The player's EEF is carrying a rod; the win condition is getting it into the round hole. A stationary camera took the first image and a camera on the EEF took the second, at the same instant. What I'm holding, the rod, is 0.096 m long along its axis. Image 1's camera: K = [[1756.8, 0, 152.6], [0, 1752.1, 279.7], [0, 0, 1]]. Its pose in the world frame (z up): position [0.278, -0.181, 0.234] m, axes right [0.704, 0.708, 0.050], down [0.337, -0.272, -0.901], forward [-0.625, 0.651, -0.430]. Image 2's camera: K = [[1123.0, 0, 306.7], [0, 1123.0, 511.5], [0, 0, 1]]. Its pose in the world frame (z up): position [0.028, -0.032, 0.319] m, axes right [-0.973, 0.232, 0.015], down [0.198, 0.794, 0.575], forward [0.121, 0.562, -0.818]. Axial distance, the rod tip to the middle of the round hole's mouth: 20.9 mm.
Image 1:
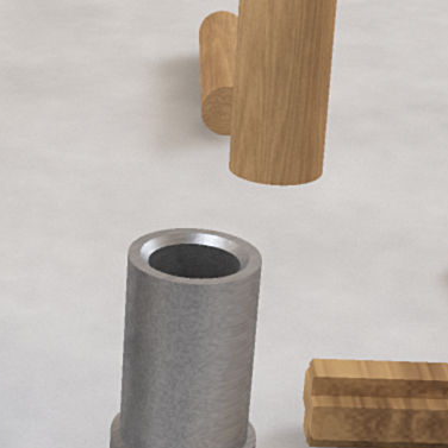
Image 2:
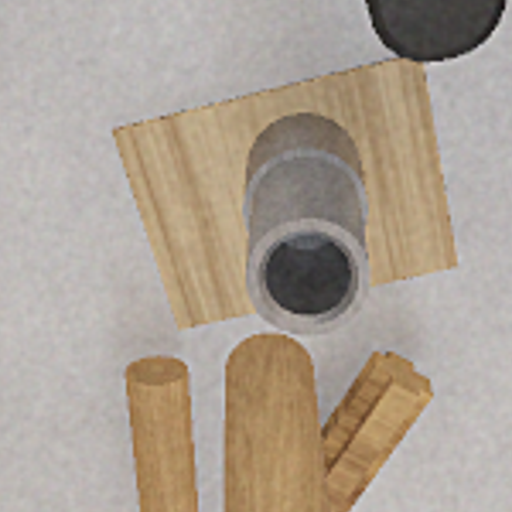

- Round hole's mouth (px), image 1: [194, 255]
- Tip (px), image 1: [275, 169]
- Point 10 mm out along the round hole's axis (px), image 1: [197, 212]
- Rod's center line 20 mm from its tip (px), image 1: [282, 77]
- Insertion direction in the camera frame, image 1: [-0.05, 0.90, 0.43]
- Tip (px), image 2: [269, 372]
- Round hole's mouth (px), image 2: [308, 279]
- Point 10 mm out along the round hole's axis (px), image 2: [308, 297]
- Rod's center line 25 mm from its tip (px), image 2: [272, 432]
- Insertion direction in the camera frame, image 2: [-0.01, -0.57, 0.82]
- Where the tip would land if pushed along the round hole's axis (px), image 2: [270, 330]
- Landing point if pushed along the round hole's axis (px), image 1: [267, 260]
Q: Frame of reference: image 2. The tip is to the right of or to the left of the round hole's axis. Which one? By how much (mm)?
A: 8.8 mm left
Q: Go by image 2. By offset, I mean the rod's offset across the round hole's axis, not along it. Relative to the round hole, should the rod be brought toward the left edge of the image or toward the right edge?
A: It should be brought toward the right edge.
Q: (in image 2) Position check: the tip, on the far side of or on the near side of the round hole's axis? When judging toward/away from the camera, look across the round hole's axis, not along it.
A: Far side
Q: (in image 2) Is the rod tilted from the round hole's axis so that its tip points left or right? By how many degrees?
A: 2 degrees left
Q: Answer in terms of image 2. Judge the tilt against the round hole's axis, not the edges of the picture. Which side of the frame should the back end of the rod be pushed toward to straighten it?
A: Left
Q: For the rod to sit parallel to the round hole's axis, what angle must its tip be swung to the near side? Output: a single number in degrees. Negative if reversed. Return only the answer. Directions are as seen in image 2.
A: -1
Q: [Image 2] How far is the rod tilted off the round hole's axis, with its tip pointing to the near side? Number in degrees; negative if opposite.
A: +1
